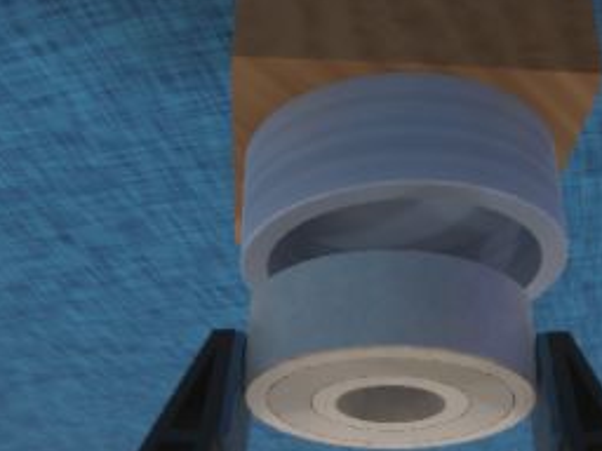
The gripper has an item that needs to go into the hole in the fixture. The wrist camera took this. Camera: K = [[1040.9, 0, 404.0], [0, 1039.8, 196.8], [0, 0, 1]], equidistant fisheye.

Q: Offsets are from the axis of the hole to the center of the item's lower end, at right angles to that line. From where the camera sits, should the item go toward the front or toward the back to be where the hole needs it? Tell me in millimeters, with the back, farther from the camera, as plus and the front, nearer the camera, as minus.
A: +2.2 mm

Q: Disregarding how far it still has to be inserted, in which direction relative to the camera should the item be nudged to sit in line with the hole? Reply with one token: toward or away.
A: away

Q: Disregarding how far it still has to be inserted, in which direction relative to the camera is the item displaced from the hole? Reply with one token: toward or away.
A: toward

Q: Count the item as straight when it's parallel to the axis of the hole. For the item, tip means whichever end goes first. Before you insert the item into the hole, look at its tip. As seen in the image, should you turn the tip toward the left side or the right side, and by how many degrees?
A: The left side, 2 degrees

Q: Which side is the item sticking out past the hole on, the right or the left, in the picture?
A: left

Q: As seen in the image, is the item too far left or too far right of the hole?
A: Too far left
